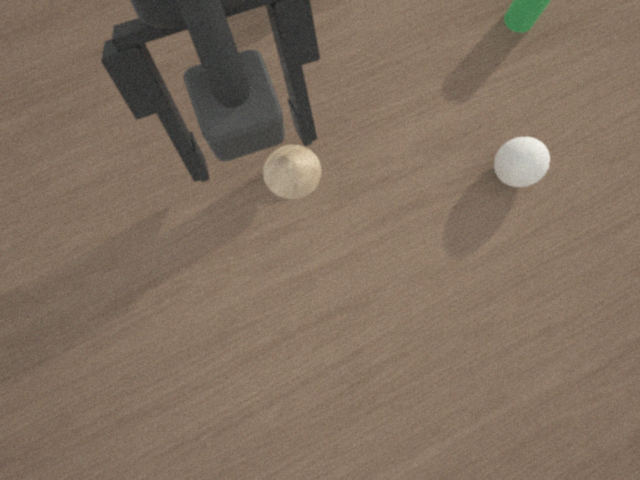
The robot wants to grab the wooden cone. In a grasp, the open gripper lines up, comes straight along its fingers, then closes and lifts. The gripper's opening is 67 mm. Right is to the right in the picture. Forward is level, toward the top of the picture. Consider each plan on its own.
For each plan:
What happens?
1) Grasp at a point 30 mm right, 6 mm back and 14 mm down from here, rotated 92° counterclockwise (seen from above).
It slips out of the fingers as they lift.
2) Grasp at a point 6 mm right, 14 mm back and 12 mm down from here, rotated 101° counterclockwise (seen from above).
The fingers miss it, and close on air.
